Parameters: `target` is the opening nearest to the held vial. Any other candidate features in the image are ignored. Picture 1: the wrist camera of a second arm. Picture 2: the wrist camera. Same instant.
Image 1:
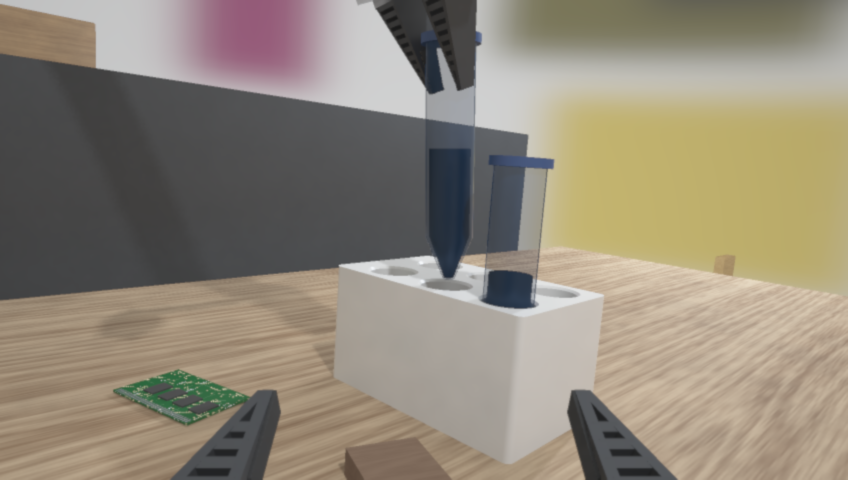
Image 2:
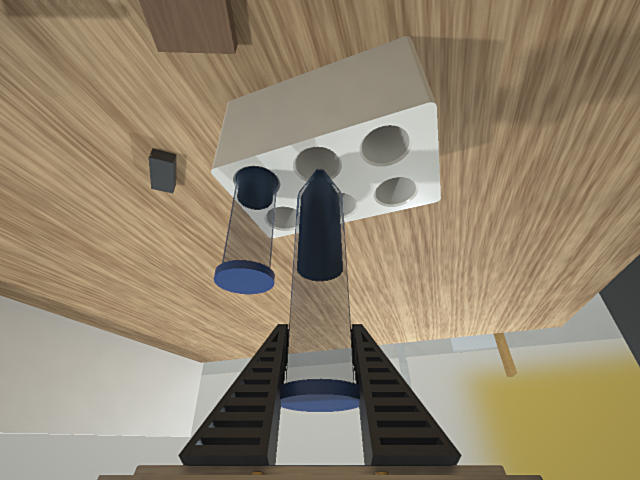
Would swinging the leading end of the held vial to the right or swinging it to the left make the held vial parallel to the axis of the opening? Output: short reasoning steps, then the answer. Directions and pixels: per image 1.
Leading end at (448, 278)
50 mm back along its center line: (449, 197)
If it were straight, that would be at (454, 196)
The difference has a component of 5.4 px to the left
At about 1.67 px/mm, that's 5.4 / 1.67 = 3.2 mm
Its rear end leans asin(3.2 / 50) = 4° that way, so its leading end points to the right
Answer: left
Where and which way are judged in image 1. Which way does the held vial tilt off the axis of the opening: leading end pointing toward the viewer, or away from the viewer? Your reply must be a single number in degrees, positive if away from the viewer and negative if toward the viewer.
3
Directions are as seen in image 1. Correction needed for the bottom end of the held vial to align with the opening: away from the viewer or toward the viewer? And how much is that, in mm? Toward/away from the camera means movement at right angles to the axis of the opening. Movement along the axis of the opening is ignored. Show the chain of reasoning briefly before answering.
Image 1: leading end at (448, 278), opening at (445, 284)
Image 2: leading end at (320, 172), opening at (317, 166)
Let g be the gap along the axis, d the offset away from image 1's camera, and s the offset to the right in image 1
s ≈ 1.6 mm
In image 1 it looks 3.8 mm out along the axis: 0.98 g + 0.21 d = 3.8
In image 2 it looks 1.6 mm across the axis (right is positive): 0.86 d - 0.51 s = 1.6
Solving: g = 3.3 mm, d = 2.8 mm
Answer: 2.8 mm toward
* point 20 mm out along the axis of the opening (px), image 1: (448, 252)
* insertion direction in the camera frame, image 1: [-0.07, 0.99, 0.13]
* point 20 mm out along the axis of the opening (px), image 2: (317, 188)
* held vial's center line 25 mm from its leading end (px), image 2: (320, 198)
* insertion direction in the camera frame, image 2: [-0.02, -0.84, 0.55]
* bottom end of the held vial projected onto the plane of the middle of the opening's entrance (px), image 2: (319, 169)
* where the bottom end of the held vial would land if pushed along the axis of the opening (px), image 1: (448, 283)
